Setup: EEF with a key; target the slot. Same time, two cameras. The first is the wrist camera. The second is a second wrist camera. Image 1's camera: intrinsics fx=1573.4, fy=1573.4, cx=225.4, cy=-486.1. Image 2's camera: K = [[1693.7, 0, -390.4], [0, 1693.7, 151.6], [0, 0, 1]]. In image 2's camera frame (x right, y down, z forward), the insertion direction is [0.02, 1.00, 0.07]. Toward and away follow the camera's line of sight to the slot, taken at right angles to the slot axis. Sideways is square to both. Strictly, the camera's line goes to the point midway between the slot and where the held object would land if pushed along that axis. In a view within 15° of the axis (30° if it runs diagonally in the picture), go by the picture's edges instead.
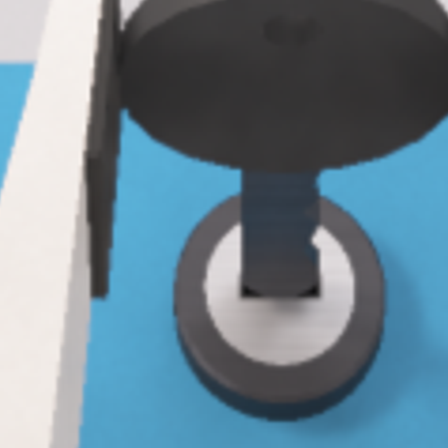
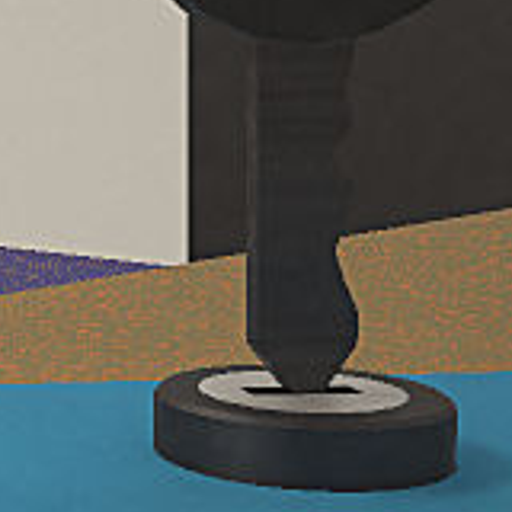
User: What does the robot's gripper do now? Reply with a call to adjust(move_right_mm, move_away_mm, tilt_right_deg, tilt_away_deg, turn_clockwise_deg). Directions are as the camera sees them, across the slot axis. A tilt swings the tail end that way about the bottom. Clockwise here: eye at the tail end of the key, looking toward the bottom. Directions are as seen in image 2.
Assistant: adjust(-0.1, 0.2, 0, 0, 0)
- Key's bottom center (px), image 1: (280, 287)
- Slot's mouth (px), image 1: (279, 286)
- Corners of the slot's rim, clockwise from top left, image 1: (238, 272), (320, 272), (322, 300), (238, 300)
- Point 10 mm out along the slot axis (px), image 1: (282, 230)
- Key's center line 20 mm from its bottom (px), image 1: (284, 170)
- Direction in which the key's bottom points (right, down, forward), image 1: [0.00, 0.77, 0.64]
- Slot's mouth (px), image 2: (301, 391)
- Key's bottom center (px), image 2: (302, 389)
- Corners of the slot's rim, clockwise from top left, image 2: (240, 388), (347, 386), (363, 393), (253, 396)
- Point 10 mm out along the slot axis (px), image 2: (302, 237)
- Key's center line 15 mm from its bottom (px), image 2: (303, 158)
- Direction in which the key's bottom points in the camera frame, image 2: [0.03, 1.00, 0.07]
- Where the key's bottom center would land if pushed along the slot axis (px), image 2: (302, 391)
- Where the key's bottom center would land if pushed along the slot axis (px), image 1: (280, 288)
